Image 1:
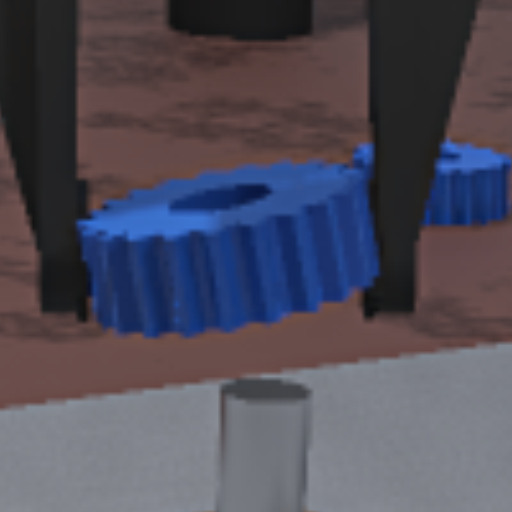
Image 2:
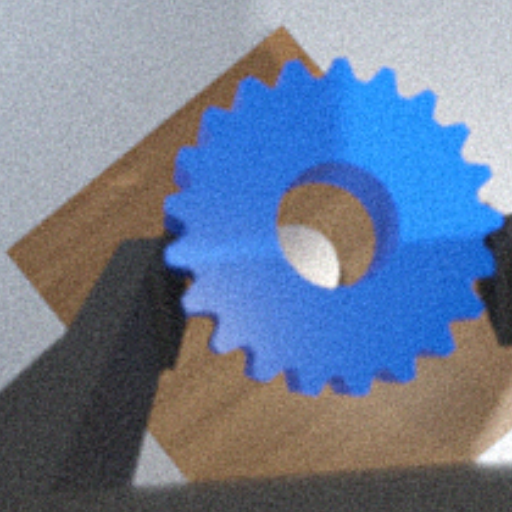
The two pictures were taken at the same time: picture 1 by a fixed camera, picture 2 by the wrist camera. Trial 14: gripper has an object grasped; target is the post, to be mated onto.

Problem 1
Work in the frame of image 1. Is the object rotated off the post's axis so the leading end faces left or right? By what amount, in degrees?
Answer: Right, 13°
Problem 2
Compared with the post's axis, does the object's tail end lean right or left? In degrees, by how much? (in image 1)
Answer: Left, 13°
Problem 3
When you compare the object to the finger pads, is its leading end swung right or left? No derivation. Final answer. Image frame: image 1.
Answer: Right
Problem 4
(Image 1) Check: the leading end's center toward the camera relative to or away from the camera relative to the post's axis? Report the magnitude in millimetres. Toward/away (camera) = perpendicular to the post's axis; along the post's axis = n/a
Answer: Toward, 2.3 mm
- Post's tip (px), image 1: x=266, y=390
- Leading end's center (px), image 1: x=237, y=294
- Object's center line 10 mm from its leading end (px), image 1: x=223, y=215
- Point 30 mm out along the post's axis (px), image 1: x=278, y=152
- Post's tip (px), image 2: x=293, y=268
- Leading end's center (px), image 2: x=319, y=238
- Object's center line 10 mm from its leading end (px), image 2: x=335, y=226
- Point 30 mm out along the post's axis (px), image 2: x=267, y=241
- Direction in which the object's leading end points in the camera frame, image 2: [-0.19, 0.12, 0.97]
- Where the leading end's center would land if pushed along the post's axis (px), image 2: x=325, y=250
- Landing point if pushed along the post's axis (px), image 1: x=232, y=393
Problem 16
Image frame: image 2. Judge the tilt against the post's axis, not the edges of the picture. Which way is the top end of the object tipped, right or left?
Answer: It's tipped right.
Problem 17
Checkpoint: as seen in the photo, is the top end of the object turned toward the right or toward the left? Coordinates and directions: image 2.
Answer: right
